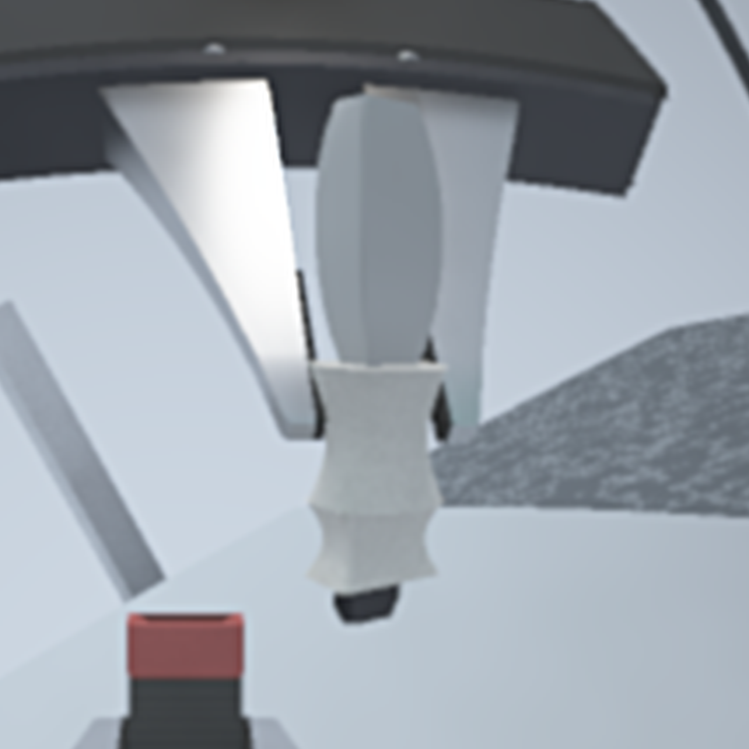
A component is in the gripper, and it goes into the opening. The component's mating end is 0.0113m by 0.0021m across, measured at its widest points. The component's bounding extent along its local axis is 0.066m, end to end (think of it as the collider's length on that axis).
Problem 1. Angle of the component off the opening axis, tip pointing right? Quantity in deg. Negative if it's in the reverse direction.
1
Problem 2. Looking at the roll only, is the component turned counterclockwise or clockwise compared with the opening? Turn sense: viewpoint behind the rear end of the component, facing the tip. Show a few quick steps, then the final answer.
Across its tip, its midline runs from (346, 625) to (394, 614)
Matched to the opening, that would run from (340, 619) to (400, 619)
So it's rolled about 28° counterclockwise
=> Counterclockwise
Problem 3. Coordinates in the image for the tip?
(370, 619)
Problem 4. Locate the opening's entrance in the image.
(185, 617)
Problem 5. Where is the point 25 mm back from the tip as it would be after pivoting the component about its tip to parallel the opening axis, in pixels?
(380, 429)
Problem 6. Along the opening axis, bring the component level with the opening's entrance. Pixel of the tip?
(370, 622)
